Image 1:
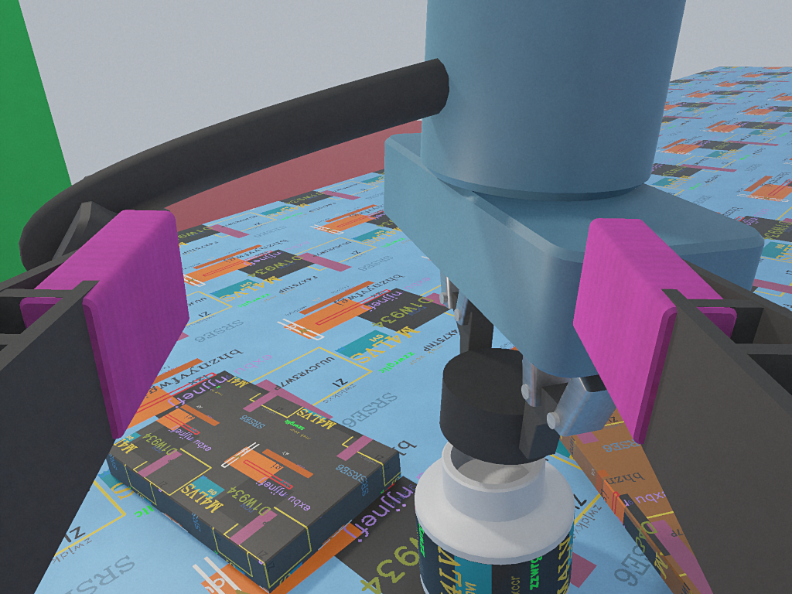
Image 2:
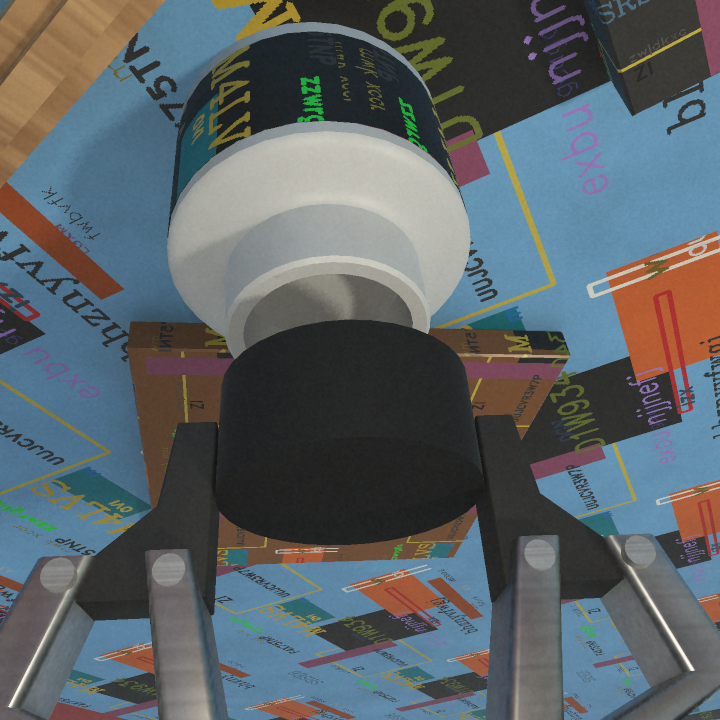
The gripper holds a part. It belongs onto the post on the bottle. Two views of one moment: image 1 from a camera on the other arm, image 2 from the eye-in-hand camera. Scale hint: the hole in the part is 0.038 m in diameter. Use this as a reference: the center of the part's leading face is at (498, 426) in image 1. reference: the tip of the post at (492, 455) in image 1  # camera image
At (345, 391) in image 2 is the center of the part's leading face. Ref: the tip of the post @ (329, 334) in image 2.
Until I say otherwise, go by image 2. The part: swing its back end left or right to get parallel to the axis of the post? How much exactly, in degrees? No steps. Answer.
Right, 2.7°

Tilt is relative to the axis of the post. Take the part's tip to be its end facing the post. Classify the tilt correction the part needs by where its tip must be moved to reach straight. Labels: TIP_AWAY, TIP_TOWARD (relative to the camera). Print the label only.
TIP_AWAY

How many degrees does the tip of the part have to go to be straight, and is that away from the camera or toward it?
5.1°, away from the camera

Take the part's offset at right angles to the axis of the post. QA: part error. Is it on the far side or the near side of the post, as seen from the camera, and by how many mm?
Far side, 4 mm

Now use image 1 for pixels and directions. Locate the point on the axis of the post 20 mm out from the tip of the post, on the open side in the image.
(492, 409)

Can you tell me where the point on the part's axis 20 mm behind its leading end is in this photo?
(504, 378)

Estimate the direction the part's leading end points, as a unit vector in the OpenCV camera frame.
[-0.03, 0.91, 0.42]

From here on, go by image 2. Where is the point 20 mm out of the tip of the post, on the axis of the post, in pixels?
(338, 427)

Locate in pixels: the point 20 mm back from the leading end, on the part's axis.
(350, 498)

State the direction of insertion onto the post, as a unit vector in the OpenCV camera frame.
[-0.10, -0.78, 0.62]

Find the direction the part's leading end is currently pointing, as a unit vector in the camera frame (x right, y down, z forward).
[-0.06, -0.83, 0.55]

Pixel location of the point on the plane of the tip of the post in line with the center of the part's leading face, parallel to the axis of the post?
(340, 346)

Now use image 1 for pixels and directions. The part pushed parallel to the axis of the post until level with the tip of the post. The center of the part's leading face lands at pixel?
(498, 449)
